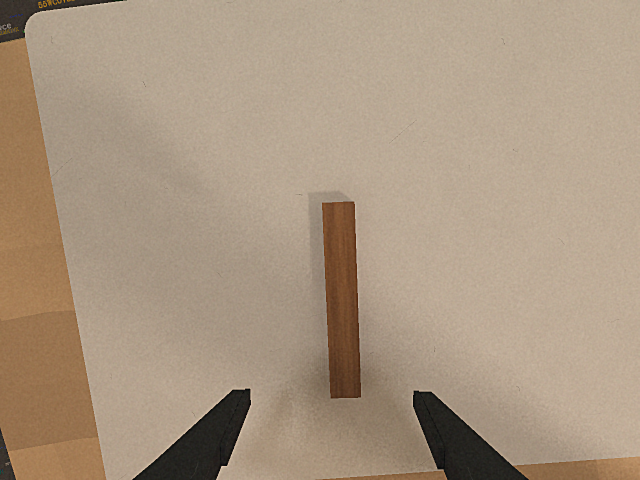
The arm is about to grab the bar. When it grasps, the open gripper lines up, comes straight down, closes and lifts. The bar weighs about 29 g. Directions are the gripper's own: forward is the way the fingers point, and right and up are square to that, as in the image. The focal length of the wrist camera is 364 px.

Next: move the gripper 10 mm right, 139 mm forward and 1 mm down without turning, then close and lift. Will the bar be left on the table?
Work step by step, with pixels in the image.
Open fingertips: (301, 302) and (386, 303)
Their height above the table: 4 mm
Way in: clear.
The fingers overlap it by 9 mm from their tips.
Width at the pads: 23 mm
Once gripped, the pads press on it head-on.
Weight: about 29 g
Center of mass: (341, 300), 3 mm horizontally from the middle of where it's gripped
The pads can hold that.
Answer: No.

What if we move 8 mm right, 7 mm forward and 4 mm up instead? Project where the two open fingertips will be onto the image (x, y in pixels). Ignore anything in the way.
(273, 379) and (429, 380)

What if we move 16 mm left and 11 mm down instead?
(214, 421) and (373, 423)

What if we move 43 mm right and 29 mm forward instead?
(352, 364) and (490, 365)

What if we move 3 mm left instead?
(243, 396) and (405, 398)

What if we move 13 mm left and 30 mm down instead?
(222, 463) and (380, 465)

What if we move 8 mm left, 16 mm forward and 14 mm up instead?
(240, 346) and (387, 347)

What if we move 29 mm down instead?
(252, 460) and (411, 463)

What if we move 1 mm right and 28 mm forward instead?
(265, 365) and (401, 366)
